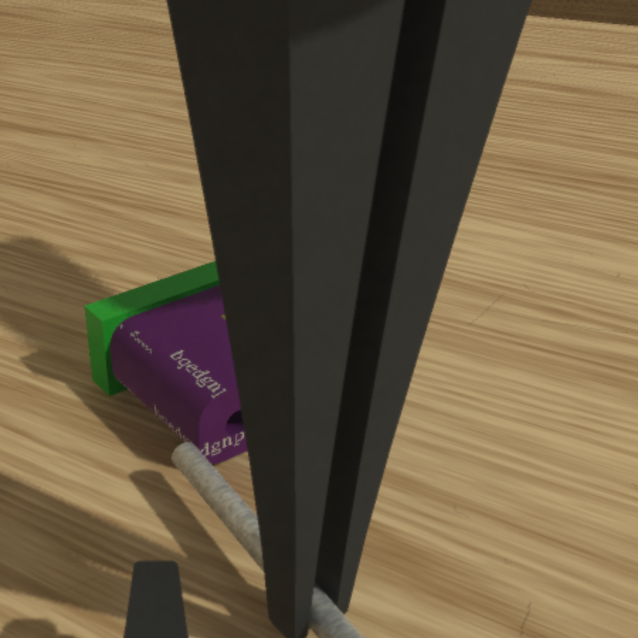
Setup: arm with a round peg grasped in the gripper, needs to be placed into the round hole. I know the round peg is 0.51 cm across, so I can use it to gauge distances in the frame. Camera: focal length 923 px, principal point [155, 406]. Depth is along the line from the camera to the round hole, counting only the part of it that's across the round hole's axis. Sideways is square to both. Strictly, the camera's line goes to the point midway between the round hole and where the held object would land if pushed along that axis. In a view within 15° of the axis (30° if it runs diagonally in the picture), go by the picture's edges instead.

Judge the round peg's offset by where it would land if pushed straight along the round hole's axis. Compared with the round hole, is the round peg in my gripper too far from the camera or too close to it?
It's too close to the camera.
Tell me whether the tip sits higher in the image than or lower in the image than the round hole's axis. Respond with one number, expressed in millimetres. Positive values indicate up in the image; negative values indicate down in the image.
-11
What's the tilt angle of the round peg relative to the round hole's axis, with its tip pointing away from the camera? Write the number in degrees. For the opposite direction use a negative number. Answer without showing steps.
+3
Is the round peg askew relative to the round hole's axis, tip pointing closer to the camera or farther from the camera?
Farther
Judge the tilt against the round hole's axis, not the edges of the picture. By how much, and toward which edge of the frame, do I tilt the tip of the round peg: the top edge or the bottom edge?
4° toward the bottom edge
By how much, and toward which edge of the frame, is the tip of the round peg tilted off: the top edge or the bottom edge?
4° toward the top edge
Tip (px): [182, 451]
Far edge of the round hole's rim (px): [244, 429]
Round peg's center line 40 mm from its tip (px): [302, 593]
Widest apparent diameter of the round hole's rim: 30 px
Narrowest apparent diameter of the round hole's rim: 19 px
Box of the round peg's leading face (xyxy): [173, 443, 190, 460]
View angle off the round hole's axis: 50°
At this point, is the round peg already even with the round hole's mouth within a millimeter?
Yes
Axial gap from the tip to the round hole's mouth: 0 mm
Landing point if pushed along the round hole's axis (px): [181, 451]
